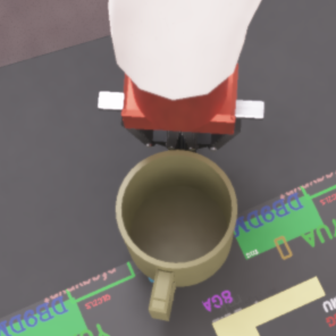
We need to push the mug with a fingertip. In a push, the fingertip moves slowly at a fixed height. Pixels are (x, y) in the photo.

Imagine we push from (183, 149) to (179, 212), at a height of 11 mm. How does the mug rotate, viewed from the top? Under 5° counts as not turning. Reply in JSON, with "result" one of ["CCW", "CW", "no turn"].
{"result": "no turn"}
